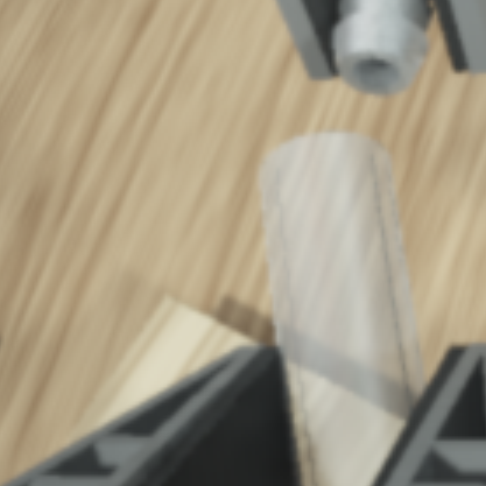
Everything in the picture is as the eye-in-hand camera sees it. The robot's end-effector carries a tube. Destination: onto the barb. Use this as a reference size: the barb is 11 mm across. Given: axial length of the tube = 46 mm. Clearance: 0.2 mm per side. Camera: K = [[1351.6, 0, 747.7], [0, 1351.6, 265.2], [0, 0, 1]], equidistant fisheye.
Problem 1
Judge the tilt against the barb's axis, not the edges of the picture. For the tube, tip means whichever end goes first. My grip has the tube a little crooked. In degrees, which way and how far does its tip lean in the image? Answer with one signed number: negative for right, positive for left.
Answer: 14°

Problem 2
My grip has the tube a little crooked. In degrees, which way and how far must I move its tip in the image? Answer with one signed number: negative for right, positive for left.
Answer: -14°

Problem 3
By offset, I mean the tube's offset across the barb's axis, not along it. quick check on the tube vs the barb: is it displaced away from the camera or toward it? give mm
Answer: away from the camera, 9.5 mm

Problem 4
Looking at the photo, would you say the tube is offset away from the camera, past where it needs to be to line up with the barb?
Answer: Yes

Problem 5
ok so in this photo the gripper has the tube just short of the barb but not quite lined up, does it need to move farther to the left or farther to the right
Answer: farther to the right
